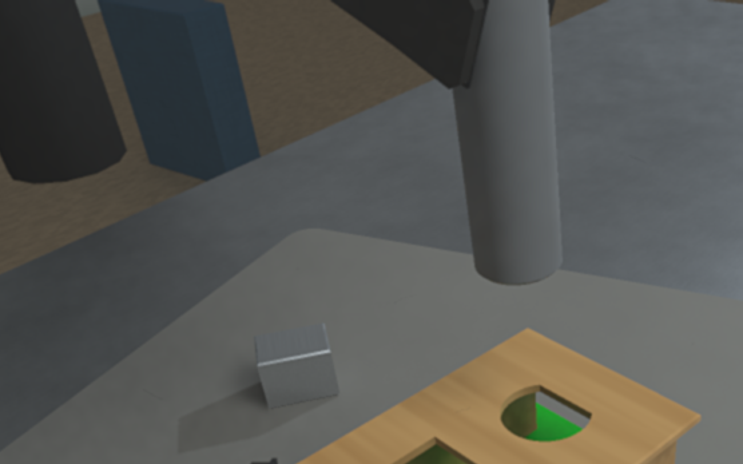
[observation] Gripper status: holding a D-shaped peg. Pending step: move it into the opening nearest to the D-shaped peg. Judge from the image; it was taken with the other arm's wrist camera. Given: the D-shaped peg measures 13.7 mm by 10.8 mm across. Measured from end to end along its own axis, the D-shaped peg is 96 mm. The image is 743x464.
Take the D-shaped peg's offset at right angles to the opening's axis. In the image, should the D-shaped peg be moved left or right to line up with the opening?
Right

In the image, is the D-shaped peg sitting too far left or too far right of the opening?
Left

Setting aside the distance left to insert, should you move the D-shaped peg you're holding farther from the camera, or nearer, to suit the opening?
Nearer

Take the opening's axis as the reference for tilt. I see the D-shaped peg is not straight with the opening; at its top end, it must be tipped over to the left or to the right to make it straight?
It must be tipped to the right.

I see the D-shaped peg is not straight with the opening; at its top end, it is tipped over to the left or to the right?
It is tipped to the left.

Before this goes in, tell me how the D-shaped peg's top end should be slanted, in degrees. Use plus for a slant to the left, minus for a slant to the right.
-2°
